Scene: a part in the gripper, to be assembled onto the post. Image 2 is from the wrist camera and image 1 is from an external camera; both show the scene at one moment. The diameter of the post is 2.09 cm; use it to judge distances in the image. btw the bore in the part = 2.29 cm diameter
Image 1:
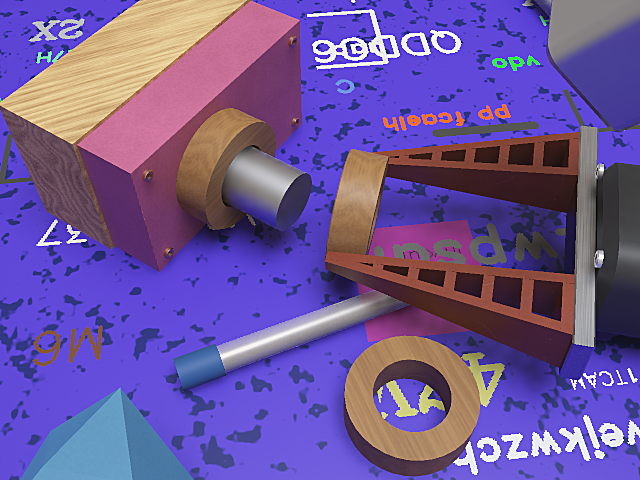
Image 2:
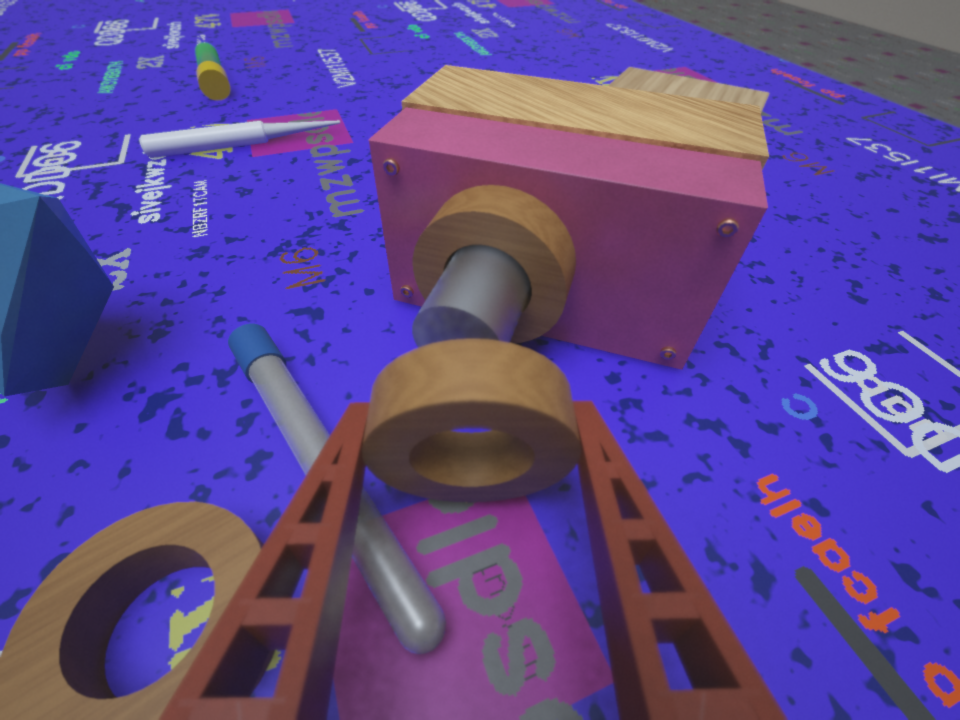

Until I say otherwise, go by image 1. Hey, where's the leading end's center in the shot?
(339, 207)

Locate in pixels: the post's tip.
(294, 202)

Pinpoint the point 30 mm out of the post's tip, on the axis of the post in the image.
(373, 242)

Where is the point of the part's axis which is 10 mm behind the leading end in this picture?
(368, 213)

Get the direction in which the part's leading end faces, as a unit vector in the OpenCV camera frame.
[-0.97, -0.22, 0.10]

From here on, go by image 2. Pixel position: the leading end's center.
(471, 403)

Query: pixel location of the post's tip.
(456, 344)

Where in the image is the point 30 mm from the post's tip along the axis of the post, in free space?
(396, 461)

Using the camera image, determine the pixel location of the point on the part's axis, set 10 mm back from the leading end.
(471, 448)

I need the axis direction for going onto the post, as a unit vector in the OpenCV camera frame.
[0.32, -0.70, 0.64]

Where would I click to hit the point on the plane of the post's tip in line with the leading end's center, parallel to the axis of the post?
(490, 359)

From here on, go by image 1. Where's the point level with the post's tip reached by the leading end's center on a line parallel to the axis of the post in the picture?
(307, 191)

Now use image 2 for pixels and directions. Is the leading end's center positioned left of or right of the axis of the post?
right

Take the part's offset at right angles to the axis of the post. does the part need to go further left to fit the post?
yes

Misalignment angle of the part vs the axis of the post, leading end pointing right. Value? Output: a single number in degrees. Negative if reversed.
-19

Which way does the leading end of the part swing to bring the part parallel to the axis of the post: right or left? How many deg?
19 degrees right

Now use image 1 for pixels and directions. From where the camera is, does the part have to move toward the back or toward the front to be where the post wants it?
front

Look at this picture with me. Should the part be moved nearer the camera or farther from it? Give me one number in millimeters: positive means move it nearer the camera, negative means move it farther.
+6.2 mm

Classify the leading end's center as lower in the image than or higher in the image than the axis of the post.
higher

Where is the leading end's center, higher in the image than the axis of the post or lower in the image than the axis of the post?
higher
